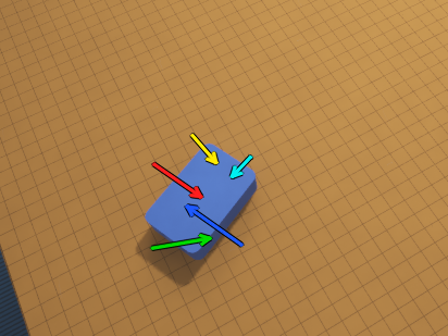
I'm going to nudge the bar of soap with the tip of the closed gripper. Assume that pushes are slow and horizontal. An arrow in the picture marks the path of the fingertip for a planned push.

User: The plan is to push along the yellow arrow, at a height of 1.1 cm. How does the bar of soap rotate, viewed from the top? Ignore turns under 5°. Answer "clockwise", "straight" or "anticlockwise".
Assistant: clockwise
